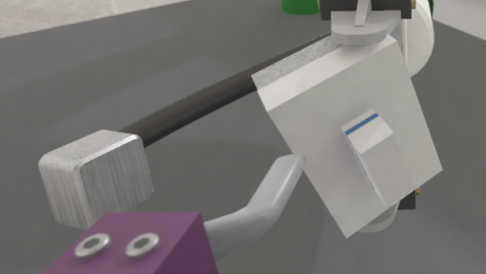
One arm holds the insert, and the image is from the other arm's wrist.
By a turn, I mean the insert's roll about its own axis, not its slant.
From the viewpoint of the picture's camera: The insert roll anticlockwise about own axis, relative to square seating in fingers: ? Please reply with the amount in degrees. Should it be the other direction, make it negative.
+19
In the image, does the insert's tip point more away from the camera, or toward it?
toward
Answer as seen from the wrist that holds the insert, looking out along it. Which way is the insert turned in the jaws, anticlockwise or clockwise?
clockwise
